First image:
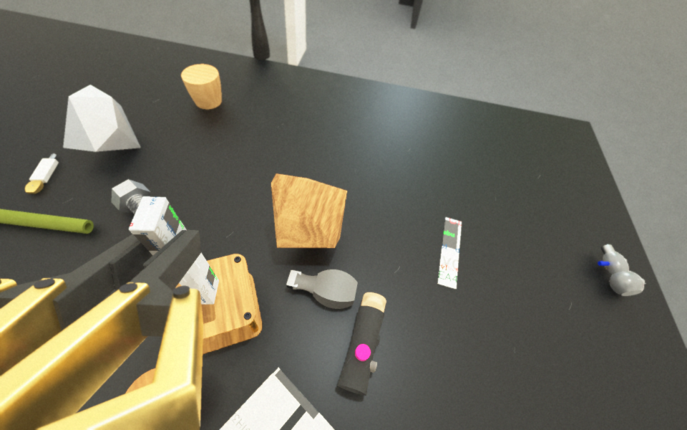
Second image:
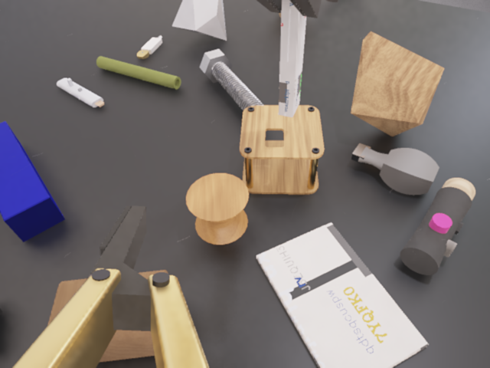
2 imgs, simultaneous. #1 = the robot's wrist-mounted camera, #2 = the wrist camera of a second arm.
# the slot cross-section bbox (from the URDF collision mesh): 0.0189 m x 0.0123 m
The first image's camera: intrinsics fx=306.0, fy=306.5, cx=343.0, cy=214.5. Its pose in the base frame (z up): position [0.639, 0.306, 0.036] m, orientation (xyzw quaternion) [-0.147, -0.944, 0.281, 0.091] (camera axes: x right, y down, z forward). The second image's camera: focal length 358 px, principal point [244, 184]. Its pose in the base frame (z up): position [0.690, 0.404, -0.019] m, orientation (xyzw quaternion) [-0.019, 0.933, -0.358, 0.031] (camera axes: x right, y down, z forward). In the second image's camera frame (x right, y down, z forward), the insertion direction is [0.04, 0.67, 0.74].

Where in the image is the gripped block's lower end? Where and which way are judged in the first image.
[209, 291]
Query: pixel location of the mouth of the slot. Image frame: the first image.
[204, 309]
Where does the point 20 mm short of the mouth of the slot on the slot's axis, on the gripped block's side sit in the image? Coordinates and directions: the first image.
[195, 299]
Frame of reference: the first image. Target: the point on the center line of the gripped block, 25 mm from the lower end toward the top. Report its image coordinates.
[196, 275]
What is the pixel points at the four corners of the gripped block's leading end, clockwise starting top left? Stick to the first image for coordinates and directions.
[204, 279], [219, 280], [214, 304], [198, 304]
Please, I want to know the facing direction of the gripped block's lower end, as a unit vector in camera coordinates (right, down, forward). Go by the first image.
[-0.09, 0.56, 0.83]
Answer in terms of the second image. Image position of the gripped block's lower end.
[289, 109]
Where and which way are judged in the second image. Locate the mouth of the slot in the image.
[274, 137]
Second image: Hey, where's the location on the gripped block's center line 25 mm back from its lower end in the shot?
[291, 72]
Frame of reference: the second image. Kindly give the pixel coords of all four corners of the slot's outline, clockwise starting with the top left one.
[265, 128], [283, 128], [284, 147], [264, 147]
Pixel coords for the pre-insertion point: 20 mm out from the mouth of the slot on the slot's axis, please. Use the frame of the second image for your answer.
[275, 112]
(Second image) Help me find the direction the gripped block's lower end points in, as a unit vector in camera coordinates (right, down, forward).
[0.04, 0.67, 0.74]
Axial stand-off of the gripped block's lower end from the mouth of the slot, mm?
21.4 mm
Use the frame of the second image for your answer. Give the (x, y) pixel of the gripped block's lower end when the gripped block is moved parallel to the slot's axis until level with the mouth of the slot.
[287, 136]
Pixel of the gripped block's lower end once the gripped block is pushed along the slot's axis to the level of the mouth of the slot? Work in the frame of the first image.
[217, 303]
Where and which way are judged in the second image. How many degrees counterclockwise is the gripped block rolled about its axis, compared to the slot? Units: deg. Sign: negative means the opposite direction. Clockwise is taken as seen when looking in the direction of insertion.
-18
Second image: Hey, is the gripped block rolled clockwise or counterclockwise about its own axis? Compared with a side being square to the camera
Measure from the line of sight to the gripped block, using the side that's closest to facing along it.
clockwise
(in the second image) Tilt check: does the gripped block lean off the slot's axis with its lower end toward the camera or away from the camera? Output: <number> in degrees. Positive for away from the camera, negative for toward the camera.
0
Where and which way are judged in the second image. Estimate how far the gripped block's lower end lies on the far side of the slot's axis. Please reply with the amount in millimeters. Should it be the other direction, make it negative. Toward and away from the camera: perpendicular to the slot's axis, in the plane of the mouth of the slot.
1.8
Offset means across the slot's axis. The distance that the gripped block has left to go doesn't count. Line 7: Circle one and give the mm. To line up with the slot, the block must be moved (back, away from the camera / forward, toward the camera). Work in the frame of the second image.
Forward, toward the camera, 1.8 mm
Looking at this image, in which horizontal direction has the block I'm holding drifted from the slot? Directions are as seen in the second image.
To the right.
